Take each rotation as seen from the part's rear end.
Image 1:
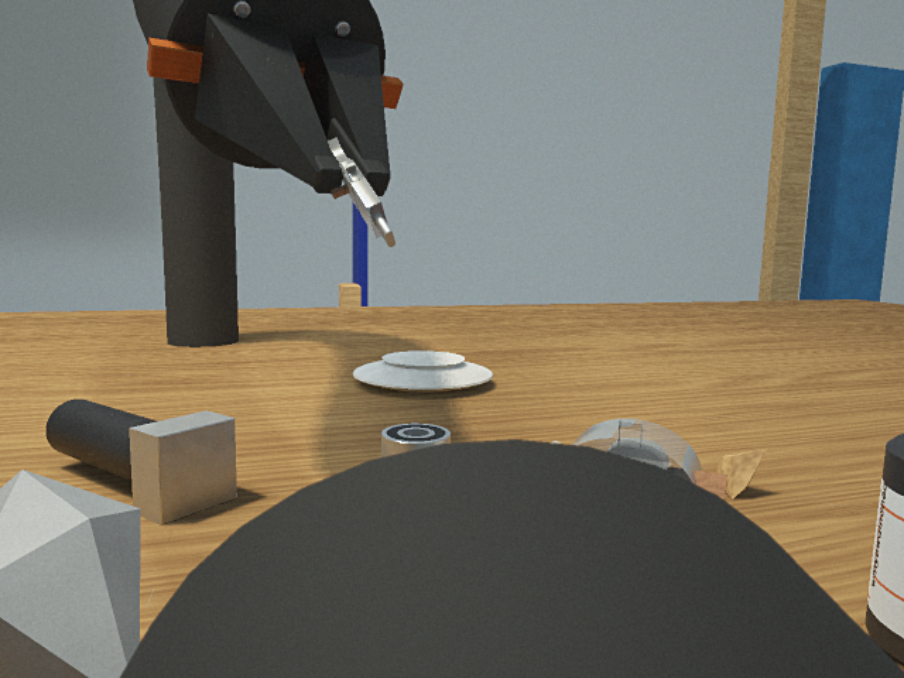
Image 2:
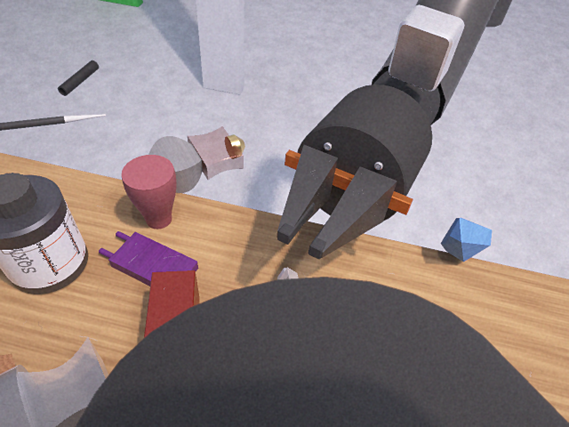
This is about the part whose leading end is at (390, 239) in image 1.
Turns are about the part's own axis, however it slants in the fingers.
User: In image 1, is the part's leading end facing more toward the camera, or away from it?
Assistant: toward

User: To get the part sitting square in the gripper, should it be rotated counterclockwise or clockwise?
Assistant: counterclockwise
